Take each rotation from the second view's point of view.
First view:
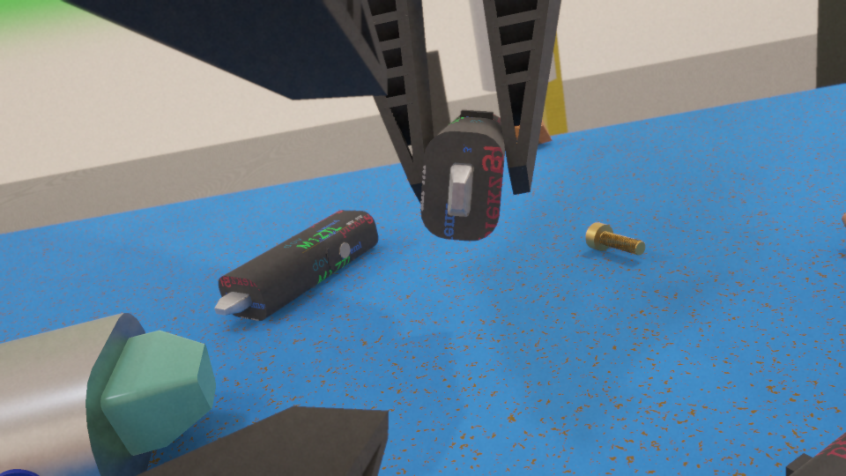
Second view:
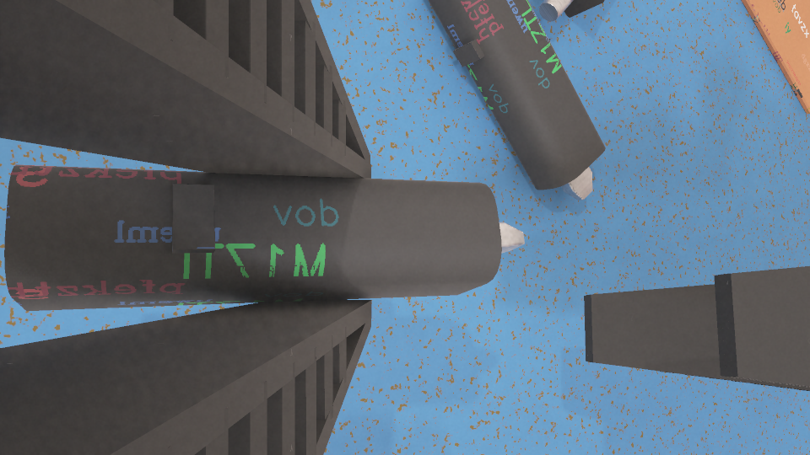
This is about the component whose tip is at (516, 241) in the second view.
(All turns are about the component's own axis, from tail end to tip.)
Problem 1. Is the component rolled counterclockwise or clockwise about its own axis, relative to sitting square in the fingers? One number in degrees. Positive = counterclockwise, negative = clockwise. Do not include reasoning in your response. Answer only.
14
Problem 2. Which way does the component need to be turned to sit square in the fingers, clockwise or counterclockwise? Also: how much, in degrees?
14° clockwise
